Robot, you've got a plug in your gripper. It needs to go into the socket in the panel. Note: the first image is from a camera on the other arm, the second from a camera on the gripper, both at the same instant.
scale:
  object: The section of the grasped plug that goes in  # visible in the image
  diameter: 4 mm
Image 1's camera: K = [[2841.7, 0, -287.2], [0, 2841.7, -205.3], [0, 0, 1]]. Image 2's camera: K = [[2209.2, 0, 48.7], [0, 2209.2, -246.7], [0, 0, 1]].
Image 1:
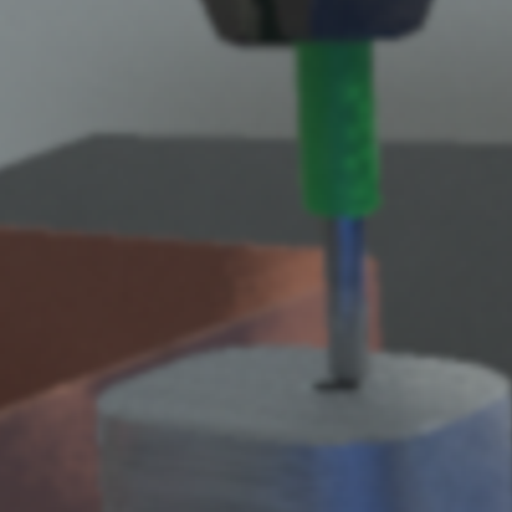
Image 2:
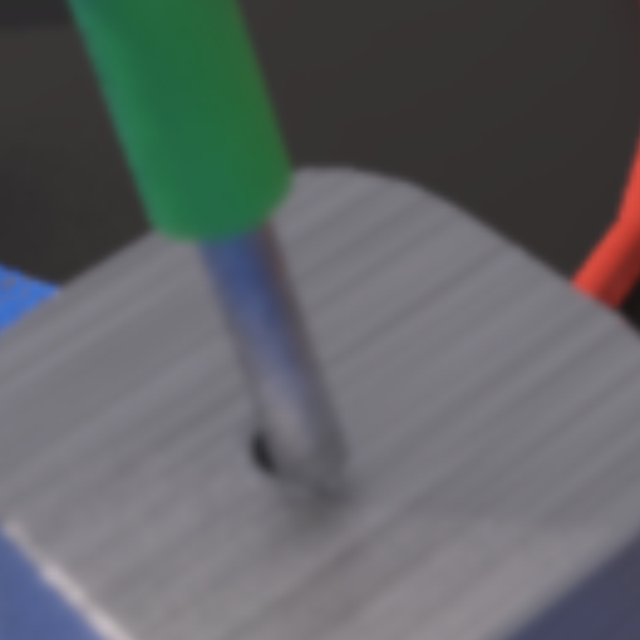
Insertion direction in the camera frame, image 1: [0.06, 1.00, 0.02]
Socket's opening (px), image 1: (336, 387)
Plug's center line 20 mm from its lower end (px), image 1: (340, 183)
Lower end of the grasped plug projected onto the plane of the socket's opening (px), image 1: (350, 383)
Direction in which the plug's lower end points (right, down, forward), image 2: [0.31, 0.87, 0.38]
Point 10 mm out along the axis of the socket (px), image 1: (331, 284)
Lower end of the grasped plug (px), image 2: (315, 466)
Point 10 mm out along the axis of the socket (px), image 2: (280, 307)
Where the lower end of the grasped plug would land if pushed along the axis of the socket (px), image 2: (315, 473)
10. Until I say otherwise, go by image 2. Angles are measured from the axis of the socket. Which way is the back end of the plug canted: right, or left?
It's canted left.
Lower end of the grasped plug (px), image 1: (350, 377)
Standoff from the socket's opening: 1 mm
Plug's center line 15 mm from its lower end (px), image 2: (236, 241)
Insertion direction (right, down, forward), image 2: [0.12, 0.87, 0.48]
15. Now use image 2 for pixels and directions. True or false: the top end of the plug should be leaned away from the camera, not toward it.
False
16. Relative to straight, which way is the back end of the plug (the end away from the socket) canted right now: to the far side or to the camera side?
Far side
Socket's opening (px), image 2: (294, 447)
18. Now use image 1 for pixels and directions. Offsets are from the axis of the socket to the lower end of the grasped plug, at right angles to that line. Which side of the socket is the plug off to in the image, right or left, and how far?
Right, 1 mm
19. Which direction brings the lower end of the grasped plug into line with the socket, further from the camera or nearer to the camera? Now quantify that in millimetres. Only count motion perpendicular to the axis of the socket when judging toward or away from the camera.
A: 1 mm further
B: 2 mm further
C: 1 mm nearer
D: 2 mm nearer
D
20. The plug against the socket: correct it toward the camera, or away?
toward the camera
